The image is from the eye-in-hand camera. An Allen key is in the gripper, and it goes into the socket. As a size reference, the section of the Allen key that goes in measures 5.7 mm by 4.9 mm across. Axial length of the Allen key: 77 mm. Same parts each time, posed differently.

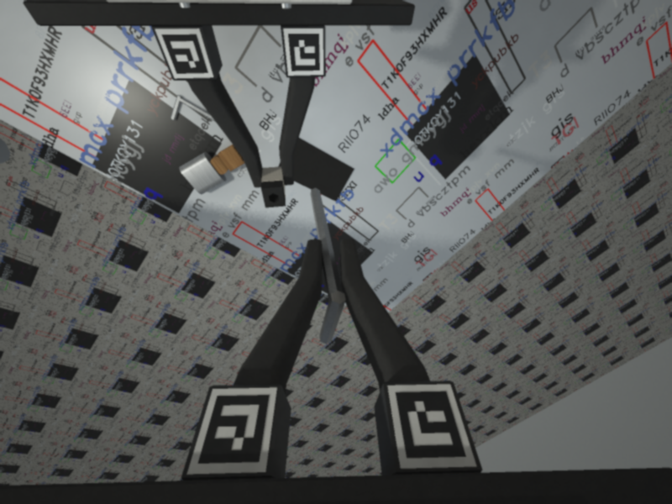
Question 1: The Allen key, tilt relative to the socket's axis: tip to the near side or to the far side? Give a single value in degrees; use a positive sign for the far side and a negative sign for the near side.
0
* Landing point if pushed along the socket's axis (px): [314, 191]

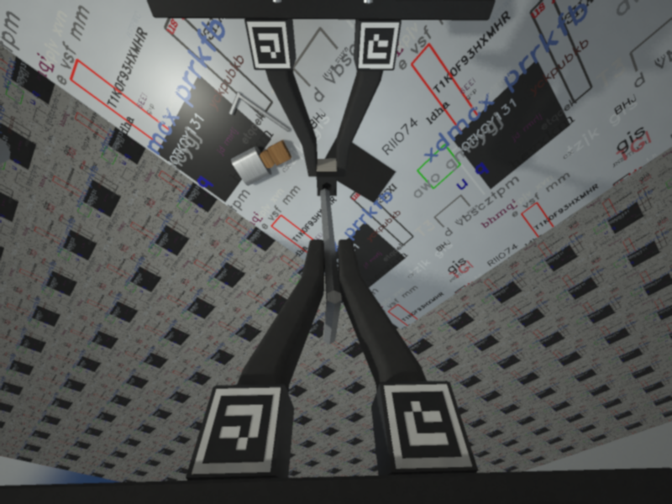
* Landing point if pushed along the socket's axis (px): [324, 187]

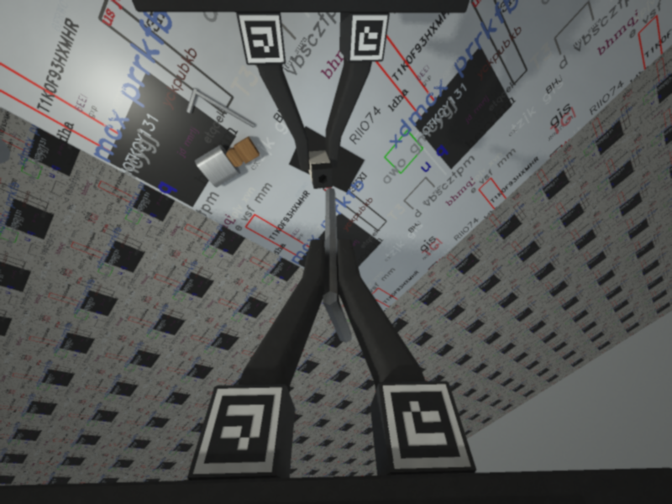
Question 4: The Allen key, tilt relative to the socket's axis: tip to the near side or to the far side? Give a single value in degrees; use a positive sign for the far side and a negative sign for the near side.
3
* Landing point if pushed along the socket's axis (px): [326, 180]

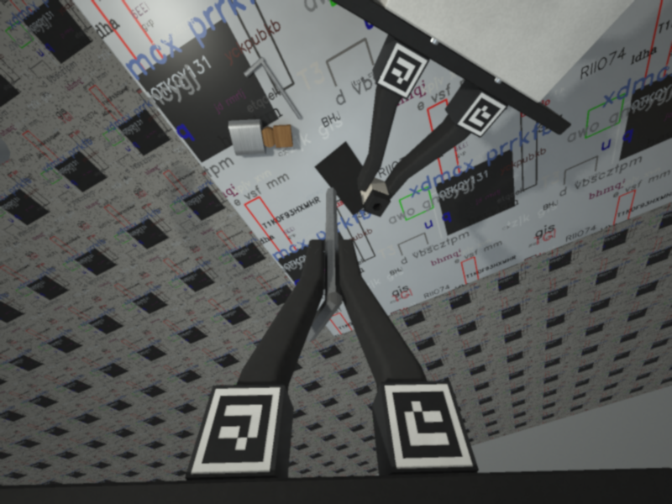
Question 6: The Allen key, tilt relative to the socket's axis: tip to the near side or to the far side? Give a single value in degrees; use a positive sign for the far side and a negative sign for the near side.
0
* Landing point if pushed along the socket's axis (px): [331, 188]
